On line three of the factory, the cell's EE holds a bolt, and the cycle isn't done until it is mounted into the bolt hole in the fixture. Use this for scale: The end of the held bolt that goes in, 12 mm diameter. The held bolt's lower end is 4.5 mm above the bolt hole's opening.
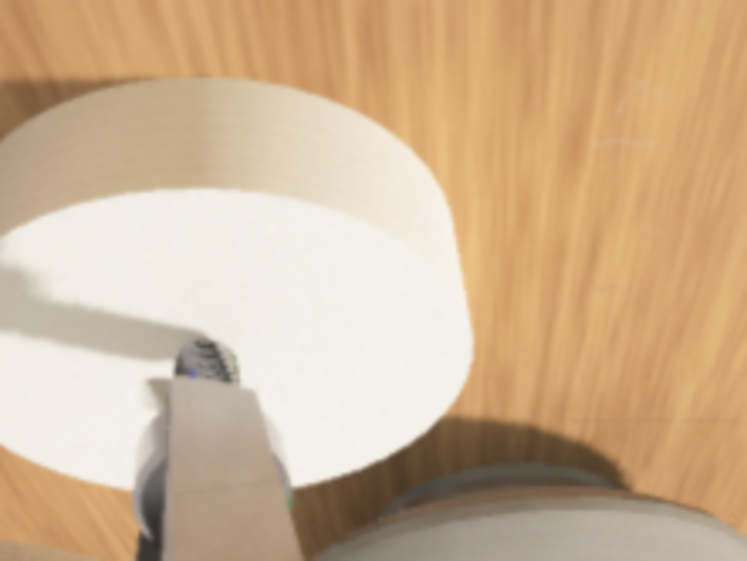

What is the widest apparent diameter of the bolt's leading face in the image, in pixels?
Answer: 65 px
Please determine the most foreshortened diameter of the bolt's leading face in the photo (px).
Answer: 57 px
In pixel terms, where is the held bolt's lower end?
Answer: (206, 367)
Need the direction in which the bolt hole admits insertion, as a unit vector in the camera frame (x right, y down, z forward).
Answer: [0.00, -0.82, 0.58]
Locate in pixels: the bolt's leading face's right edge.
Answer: (238, 367)
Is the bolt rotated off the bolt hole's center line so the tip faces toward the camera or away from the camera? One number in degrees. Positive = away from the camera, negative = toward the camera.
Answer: 28.9
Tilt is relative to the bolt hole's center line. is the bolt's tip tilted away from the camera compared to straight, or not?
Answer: yes
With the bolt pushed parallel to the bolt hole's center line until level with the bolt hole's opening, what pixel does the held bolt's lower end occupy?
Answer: (206, 346)
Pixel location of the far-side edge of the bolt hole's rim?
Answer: (162, 411)
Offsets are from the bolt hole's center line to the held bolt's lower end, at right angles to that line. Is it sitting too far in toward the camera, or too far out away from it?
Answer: Too far in toward the camera
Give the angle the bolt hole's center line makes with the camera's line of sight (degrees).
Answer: 57.8°
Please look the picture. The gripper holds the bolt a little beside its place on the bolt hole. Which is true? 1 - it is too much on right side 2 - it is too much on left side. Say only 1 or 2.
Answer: 1
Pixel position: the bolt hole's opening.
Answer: (161, 394)
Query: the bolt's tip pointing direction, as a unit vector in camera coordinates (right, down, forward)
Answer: [-0.04, -0.44, 0.90]
